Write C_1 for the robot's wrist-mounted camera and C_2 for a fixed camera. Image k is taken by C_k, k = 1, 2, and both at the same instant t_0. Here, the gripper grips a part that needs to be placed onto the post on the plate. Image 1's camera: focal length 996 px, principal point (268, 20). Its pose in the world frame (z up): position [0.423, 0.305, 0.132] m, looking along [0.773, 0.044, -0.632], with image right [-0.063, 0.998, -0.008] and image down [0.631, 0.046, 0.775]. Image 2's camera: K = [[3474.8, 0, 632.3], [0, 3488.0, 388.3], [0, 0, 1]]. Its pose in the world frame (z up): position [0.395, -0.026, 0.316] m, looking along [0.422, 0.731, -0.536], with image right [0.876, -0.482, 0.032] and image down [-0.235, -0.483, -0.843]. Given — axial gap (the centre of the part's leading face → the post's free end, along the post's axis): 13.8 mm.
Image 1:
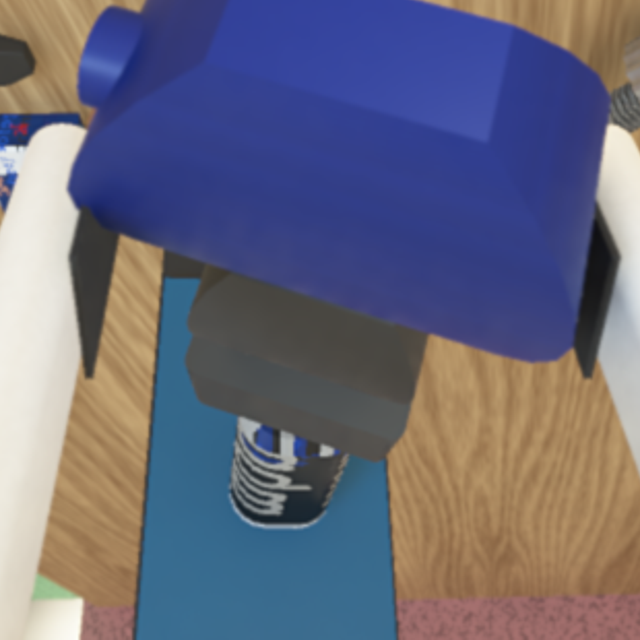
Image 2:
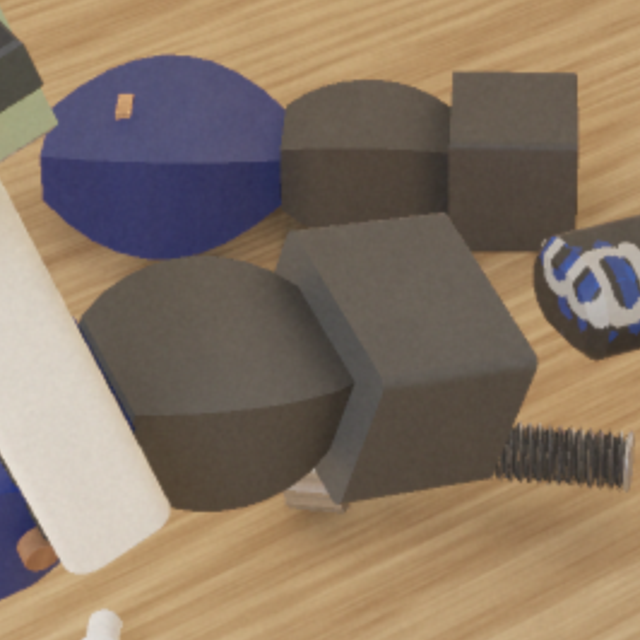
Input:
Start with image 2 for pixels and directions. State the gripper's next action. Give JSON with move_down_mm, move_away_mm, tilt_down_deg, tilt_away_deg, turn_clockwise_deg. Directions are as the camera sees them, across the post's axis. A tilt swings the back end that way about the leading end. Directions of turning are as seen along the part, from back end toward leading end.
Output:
{"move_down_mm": -2.5, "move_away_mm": -1.5, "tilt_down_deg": 5, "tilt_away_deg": 8, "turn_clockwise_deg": -17}
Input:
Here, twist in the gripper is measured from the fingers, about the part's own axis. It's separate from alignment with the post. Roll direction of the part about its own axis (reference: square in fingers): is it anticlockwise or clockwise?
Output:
clockwise
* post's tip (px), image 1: (302, 405)
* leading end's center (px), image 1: (309, 354)
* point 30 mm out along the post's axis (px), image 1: (322, 331)
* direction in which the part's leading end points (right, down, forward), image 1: [0.00, 0.50, 0.86]
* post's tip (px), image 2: (560, 301)
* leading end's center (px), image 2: (467, 345)
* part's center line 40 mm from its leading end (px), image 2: (193, 385)
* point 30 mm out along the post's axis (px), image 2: (353, 354)
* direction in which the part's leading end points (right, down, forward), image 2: [0.83, -0.13, 0.54]
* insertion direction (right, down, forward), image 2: [0.88, -0.23, 0.42]
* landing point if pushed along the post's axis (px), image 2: (560, 321)
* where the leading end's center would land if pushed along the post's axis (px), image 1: (301, 386)
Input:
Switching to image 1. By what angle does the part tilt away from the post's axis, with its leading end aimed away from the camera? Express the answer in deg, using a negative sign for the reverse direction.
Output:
10
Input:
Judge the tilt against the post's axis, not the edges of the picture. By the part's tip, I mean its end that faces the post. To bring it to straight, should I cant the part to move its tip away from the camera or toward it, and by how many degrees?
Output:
Tip toward the camera, 10°
